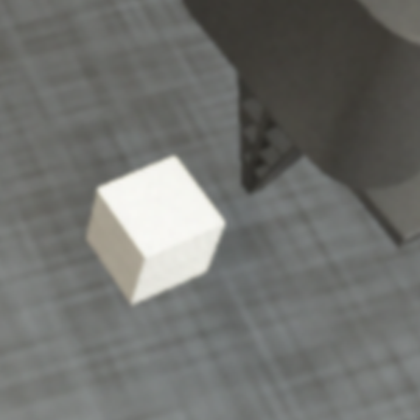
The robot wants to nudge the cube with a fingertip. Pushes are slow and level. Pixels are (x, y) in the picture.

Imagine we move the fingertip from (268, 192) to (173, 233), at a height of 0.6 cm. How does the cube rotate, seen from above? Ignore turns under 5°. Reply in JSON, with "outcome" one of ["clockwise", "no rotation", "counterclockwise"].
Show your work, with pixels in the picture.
In the picture, it goes mostly left.
The center of mass is at (152, 230). Projected to the push's height, it's at (148, 245).
The push's line passes through the center of mass.
Pushing left, through the center of mass, slides it with almost no turn.
Answer: {"outcome": "no rotation"}
